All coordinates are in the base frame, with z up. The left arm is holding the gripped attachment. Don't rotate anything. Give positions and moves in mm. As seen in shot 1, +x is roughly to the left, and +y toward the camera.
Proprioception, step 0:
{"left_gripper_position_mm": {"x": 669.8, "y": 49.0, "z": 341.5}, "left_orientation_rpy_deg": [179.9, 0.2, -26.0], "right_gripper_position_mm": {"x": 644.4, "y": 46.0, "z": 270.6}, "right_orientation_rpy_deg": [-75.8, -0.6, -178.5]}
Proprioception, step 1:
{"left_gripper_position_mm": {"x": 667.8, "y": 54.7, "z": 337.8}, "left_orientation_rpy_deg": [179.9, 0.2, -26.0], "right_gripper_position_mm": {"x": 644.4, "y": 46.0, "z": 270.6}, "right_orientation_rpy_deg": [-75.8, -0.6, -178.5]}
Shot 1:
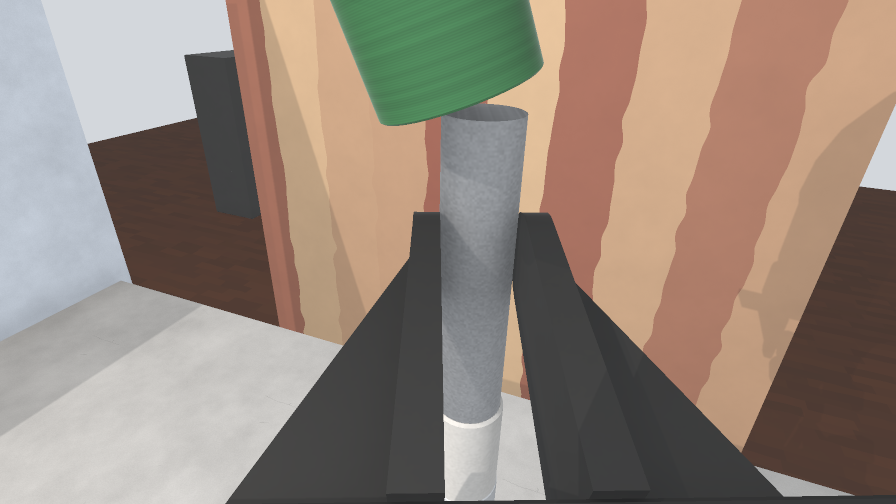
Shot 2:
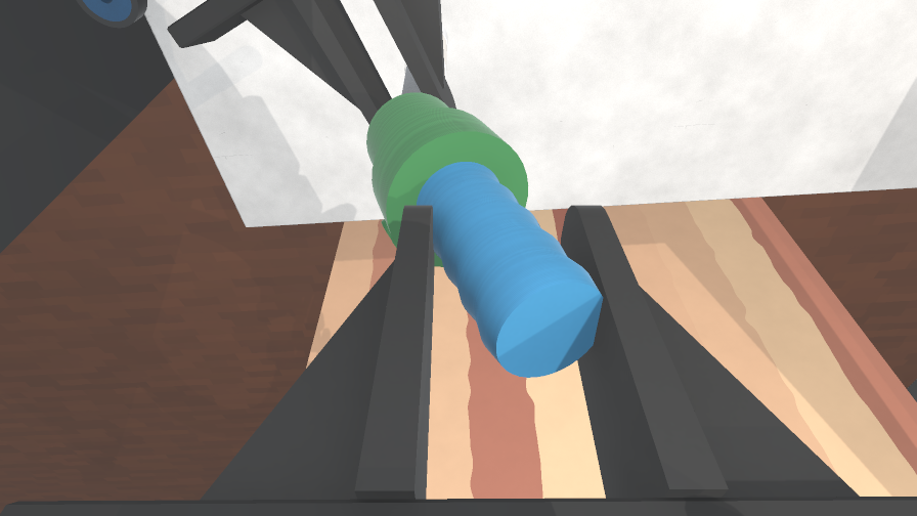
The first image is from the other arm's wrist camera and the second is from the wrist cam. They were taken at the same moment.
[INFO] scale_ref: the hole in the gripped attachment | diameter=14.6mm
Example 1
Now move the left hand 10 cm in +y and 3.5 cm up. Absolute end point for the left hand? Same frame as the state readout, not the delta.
{"x": 667.8, "y": 154.7, "z": 372.8}
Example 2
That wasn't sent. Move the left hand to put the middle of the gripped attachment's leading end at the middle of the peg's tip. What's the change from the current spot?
{"x": -4.2, "y": -8.2, "z": -4.1}
